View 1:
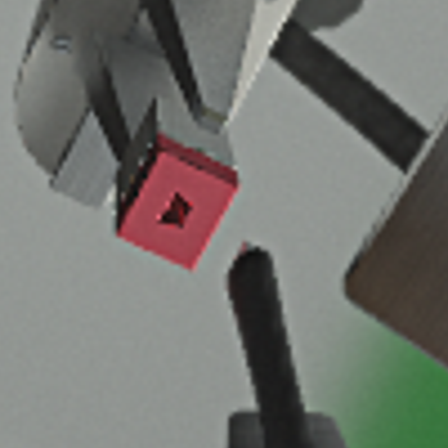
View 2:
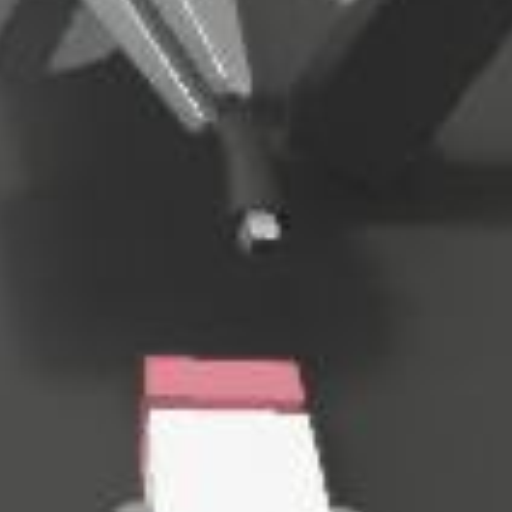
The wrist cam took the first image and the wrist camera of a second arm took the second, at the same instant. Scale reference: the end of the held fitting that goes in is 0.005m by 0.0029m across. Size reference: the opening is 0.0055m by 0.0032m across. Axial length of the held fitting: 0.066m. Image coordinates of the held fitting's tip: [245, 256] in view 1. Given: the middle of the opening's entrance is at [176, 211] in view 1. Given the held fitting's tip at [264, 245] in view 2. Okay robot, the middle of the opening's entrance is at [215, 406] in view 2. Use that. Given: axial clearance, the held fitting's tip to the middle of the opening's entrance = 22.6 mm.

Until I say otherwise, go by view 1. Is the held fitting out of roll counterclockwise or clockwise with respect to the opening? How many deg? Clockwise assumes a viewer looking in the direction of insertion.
Hard to tell from this view: somewhere between 6° clockwise and 22° counterclockwise. I'd look again from closer, or from another side.
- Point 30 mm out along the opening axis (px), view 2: [193, 236]
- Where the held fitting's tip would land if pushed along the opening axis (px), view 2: [293, 376]
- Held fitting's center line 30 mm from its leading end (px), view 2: [236, 119]
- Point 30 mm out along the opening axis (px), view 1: [189, 325]
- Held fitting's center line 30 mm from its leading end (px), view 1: [280, 405]
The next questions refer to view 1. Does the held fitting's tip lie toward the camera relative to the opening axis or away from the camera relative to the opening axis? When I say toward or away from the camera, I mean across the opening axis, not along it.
Toward
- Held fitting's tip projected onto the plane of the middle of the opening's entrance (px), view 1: [228, 179]
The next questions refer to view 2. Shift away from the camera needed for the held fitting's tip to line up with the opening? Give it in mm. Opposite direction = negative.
3
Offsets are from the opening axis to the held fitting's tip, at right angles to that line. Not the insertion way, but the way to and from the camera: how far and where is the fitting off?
3 mm too close to the camera
